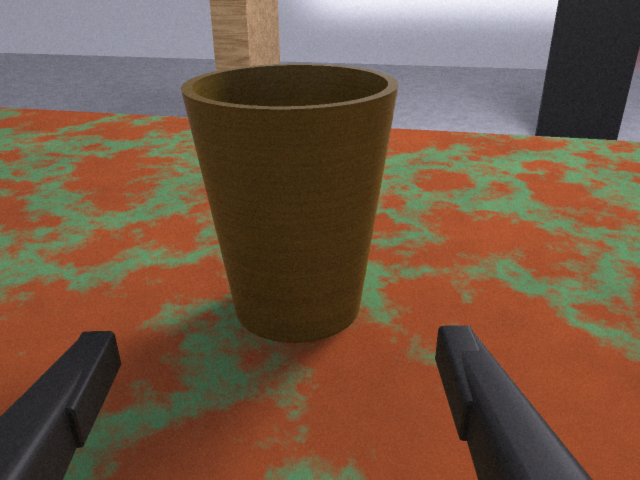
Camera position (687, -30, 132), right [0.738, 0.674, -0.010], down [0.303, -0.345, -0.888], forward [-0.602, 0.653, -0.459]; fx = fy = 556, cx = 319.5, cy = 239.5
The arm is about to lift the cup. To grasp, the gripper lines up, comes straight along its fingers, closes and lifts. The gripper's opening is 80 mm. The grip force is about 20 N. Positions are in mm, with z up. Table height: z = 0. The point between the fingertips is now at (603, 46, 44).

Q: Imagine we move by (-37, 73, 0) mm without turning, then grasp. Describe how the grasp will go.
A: A finger hits the cup on the way in.

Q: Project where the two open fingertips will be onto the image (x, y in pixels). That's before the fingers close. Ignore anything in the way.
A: (243, 214) and (454, 211)

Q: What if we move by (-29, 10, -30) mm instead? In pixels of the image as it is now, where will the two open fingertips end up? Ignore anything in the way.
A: (115, 371) and (365, 367)

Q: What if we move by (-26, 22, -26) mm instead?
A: (154, 345) and (398, 342)

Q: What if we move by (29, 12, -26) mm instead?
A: (239, 455) and (551, 450)
